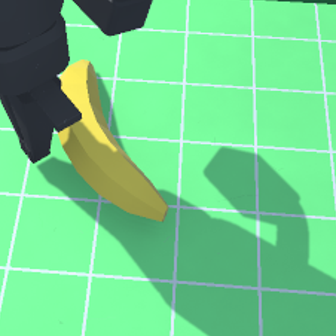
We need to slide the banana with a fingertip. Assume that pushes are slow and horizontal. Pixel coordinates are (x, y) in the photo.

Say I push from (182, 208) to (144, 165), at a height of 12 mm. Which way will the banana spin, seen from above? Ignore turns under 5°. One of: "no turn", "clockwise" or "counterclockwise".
no turn
